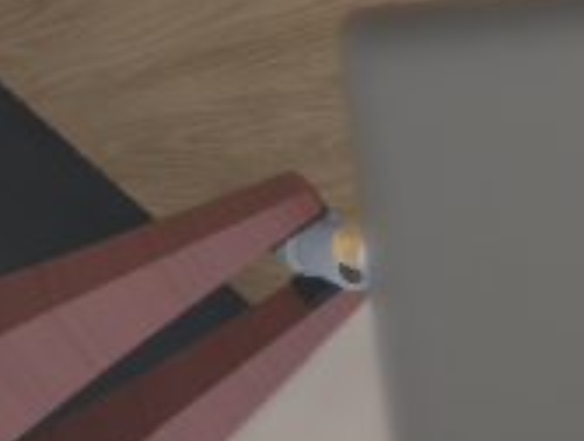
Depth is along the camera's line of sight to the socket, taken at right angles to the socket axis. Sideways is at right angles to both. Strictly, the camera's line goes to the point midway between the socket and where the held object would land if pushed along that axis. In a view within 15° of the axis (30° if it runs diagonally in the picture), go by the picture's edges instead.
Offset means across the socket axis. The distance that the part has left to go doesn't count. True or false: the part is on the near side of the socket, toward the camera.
True
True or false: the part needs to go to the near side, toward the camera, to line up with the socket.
False
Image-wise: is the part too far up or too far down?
Too far up
